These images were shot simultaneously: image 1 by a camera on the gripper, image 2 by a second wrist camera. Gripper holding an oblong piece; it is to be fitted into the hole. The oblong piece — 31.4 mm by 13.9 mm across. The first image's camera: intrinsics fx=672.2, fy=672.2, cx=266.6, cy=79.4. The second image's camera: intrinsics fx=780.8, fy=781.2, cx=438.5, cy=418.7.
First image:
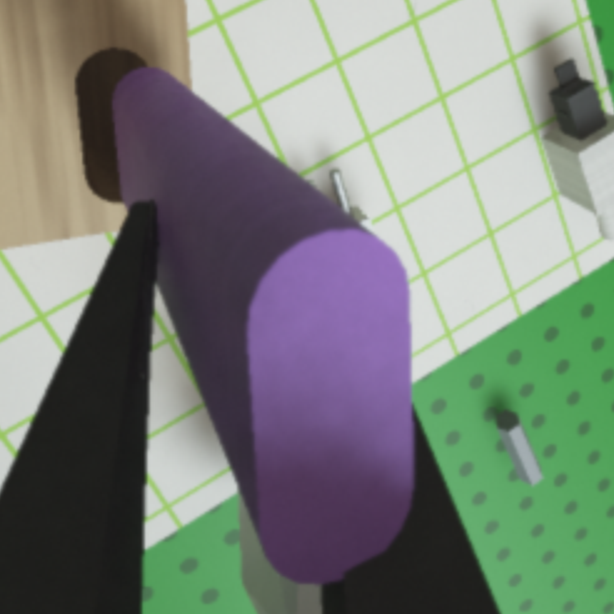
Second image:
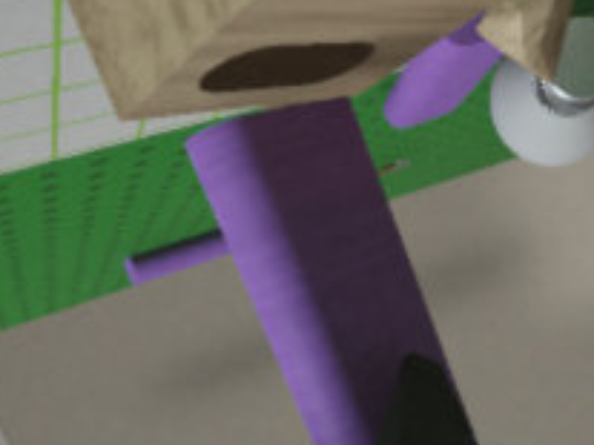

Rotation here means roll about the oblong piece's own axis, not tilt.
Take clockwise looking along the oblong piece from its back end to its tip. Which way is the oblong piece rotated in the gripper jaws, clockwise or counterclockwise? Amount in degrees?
3° counterclockwise

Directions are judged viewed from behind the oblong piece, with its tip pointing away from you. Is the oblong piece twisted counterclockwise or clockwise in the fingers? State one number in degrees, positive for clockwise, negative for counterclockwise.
-3

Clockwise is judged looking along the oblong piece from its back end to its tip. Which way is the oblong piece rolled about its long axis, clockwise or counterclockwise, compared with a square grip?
Counterclockwise
